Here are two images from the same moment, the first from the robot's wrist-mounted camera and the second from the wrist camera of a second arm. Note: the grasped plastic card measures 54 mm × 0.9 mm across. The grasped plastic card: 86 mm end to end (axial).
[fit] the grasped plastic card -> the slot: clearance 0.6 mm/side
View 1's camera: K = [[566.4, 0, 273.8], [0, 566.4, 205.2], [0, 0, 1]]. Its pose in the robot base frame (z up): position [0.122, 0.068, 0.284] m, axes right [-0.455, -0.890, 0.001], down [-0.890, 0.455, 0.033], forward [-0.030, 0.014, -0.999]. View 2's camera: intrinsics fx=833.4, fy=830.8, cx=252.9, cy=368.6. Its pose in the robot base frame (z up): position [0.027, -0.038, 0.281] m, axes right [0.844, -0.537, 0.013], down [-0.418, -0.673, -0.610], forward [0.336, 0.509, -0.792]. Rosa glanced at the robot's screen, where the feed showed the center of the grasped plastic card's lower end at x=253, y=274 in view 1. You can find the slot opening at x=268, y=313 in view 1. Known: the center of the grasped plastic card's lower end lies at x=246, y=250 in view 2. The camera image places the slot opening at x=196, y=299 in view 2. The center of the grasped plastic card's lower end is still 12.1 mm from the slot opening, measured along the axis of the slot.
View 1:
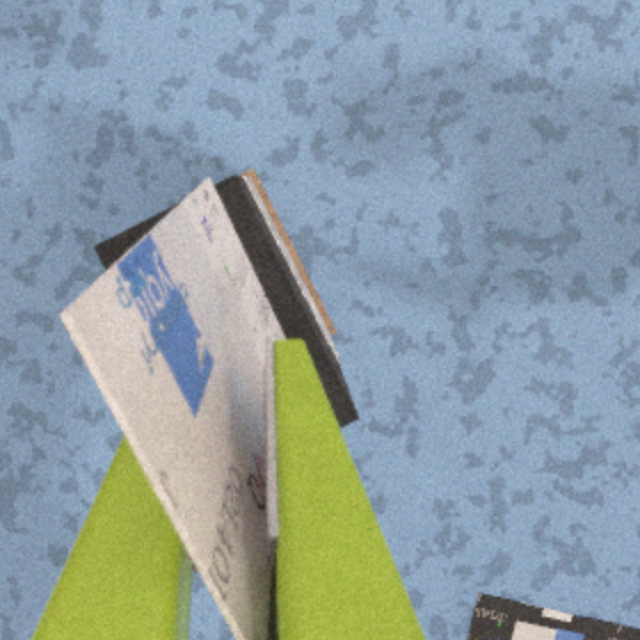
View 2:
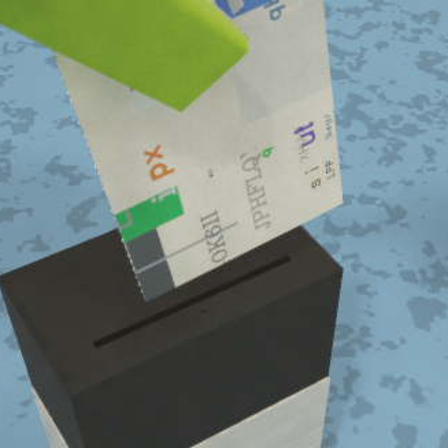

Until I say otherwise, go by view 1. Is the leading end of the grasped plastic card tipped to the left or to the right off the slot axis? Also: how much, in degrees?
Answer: 3 degrees right
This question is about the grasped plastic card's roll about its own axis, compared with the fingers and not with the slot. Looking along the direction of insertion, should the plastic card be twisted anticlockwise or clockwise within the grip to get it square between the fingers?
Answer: clockwise
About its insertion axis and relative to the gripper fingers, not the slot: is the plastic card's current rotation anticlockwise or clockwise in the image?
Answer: anticlockwise
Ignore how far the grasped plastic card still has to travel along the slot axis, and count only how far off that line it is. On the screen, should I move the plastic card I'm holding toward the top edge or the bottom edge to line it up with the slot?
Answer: bottom
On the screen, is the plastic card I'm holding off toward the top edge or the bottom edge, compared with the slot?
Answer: top
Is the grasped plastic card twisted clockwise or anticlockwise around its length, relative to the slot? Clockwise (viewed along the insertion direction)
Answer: clockwise
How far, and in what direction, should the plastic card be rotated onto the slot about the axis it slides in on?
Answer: 3 degrees counterclockwise
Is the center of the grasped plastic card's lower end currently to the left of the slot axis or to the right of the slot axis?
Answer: left
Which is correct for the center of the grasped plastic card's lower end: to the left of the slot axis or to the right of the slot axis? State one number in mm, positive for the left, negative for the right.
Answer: 3.6
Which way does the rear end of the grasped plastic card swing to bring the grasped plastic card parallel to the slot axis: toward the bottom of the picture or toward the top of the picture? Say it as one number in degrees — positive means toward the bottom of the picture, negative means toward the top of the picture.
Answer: -10
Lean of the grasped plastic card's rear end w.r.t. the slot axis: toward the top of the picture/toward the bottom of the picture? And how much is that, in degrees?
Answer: 10 degrees down
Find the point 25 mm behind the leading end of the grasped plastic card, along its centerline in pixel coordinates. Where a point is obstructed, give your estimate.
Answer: x=243, y=312
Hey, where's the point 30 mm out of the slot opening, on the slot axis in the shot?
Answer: x=267, y=344
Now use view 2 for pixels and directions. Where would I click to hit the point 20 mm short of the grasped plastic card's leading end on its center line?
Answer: x=231, y=183
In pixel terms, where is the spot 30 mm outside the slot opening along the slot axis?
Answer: x=190, y=206
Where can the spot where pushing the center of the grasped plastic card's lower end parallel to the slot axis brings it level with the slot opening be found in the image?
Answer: x=246, y=285
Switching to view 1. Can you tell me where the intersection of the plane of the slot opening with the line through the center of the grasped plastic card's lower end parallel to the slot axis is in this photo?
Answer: x=255, y=267
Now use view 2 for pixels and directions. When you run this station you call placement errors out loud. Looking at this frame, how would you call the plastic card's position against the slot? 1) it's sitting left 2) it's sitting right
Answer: 2
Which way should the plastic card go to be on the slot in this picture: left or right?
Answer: left
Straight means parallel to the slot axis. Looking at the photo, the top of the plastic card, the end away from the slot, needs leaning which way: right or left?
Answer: right
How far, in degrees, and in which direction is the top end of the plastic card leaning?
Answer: 10° to the left
